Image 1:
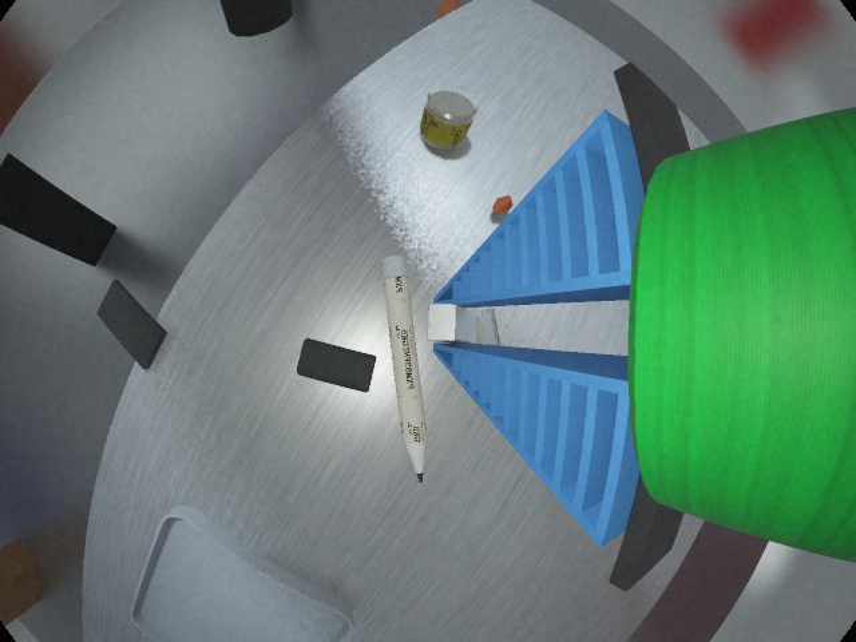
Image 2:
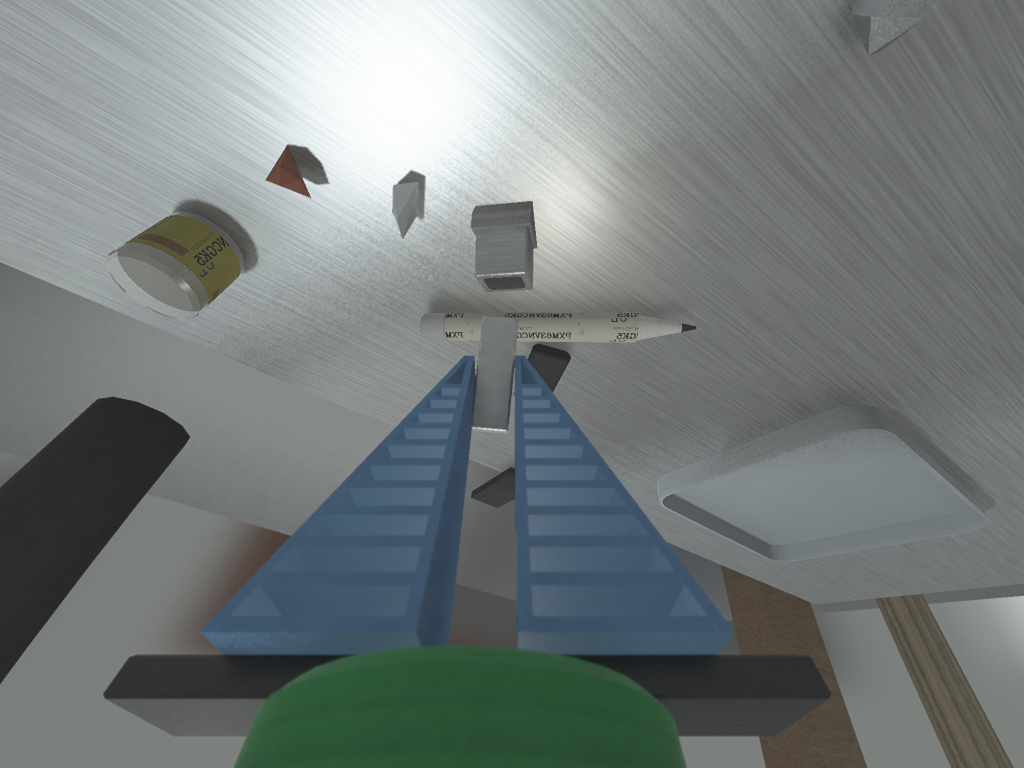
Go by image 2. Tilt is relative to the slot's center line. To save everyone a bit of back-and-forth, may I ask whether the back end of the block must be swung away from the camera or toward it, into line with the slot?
Away

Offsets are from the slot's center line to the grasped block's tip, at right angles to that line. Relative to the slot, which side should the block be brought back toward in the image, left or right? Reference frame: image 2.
Right

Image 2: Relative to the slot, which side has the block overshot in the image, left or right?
Left

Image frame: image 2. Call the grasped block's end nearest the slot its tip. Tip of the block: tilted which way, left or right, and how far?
4° to the right

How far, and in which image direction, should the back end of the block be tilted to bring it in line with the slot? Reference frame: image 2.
4° to the right

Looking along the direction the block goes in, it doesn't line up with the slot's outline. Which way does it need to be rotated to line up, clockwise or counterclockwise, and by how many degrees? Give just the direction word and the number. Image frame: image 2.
counterclockwise 11

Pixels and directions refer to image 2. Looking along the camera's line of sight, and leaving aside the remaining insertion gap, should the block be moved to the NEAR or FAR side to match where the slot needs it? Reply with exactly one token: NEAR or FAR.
FAR
